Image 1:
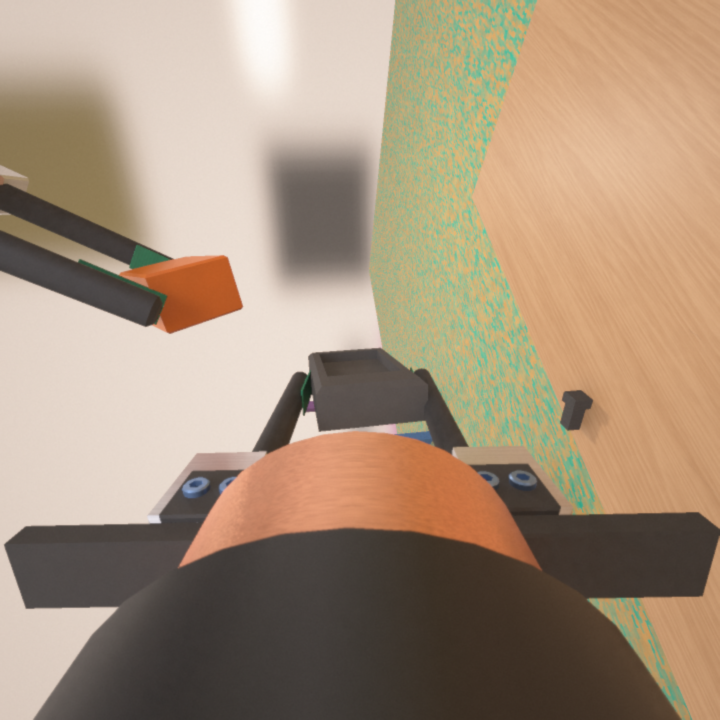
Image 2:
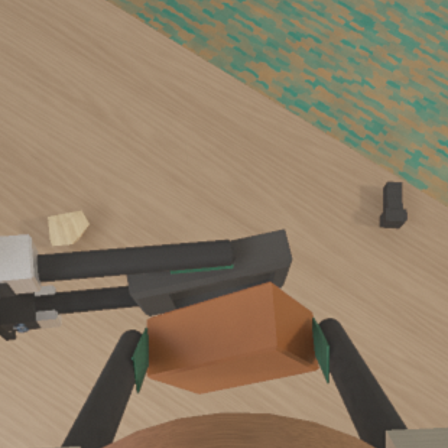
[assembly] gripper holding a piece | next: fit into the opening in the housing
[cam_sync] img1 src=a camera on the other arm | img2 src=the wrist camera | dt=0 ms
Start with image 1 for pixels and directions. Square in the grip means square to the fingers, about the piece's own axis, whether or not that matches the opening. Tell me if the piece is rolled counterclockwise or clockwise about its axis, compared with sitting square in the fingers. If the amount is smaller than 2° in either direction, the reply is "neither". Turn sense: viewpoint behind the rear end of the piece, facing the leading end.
Counterclockwise
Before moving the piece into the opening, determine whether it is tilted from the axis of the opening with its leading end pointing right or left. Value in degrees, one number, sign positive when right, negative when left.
10
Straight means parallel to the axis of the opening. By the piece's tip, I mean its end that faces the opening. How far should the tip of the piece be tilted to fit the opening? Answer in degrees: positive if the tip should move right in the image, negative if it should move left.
-10°
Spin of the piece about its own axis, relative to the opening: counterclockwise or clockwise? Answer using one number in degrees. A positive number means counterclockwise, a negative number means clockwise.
30
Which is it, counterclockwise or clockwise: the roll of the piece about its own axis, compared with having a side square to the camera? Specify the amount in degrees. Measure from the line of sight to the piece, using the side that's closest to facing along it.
14° counterclockwise
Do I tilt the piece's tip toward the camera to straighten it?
Yes.
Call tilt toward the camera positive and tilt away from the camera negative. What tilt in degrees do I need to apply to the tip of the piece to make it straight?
+9°
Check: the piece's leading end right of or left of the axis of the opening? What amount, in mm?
68.0 mm left
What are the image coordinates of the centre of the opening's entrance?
(355, 361)
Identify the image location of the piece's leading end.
(188, 315)
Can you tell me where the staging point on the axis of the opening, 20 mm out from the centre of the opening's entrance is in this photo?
(353, 316)
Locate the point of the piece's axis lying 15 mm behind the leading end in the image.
(174, 278)
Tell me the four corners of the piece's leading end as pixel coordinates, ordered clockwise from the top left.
(141, 320), (201, 301), (240, 309), (170, 334)
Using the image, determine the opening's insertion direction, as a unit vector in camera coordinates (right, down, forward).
[0.04, 0.98, 0.21]
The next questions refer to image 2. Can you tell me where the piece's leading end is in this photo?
(229, 313)
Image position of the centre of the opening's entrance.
(222, 291)
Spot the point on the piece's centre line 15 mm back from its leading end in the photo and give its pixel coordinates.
(232, 357)
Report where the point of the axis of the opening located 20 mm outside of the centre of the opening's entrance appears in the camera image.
(232, 333)
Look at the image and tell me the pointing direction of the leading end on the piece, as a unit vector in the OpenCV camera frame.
[-0.04, -0.93, 0.37]
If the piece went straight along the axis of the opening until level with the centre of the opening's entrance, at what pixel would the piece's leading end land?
(213, 242)
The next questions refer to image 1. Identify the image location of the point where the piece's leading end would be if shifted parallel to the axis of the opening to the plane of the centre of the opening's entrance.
(196, 374)
